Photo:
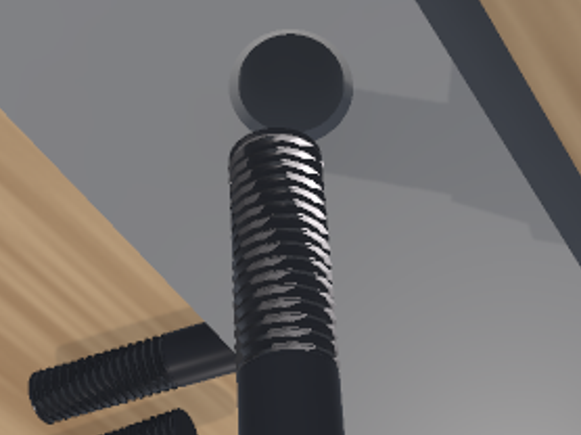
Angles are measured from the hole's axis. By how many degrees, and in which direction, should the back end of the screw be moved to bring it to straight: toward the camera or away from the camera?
19°, toward the camera
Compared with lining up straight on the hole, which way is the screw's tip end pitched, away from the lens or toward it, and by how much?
Toward the lens, 19°
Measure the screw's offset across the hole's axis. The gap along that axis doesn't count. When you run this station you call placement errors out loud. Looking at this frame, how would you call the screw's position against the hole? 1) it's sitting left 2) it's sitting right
1
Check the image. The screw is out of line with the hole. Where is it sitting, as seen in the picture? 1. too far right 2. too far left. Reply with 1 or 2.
2
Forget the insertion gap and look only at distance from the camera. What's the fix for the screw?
Move it toward the camera.
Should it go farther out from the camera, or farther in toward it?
Farther in toward the camera, 4.2 mm.
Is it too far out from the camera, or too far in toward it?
Too far out from the camera, 4.2 mm.
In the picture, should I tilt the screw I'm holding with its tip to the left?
No
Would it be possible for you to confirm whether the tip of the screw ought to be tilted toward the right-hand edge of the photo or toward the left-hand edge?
It ought to be tilted toward the right-hand edge.
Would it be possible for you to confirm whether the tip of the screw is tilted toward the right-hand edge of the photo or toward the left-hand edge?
It is tilted toward the left-hand edge.
